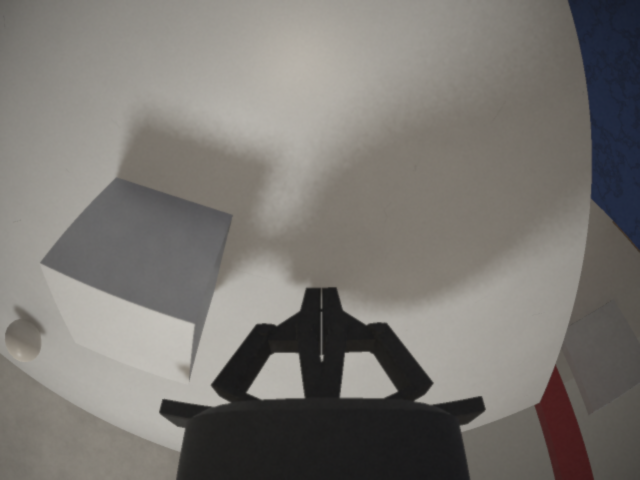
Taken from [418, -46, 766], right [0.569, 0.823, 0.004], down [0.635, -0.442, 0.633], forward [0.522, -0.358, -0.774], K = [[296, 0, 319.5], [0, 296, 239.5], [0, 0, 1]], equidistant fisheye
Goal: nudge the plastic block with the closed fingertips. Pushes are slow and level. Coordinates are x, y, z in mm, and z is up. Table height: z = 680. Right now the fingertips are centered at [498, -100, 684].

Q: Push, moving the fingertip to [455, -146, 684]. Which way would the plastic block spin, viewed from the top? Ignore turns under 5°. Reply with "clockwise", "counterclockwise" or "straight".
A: clockwise

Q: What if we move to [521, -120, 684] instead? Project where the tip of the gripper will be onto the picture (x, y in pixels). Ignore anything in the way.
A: [315, 332]
